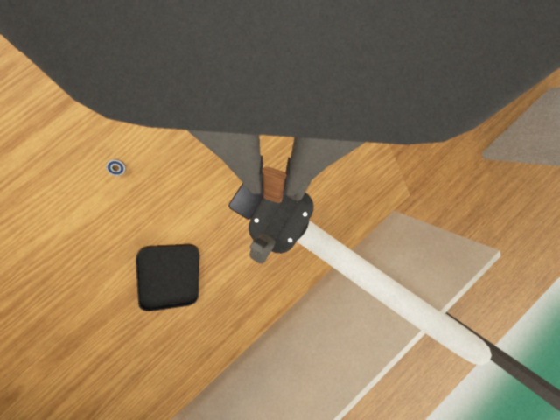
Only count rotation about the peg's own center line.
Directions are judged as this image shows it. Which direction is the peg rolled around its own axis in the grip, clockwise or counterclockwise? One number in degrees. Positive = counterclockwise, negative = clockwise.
-15
